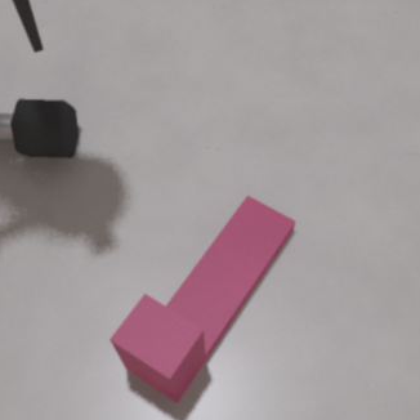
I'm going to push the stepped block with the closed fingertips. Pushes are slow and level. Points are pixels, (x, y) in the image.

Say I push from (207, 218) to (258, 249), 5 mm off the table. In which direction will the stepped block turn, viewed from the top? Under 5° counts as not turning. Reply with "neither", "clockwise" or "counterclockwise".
clockwise
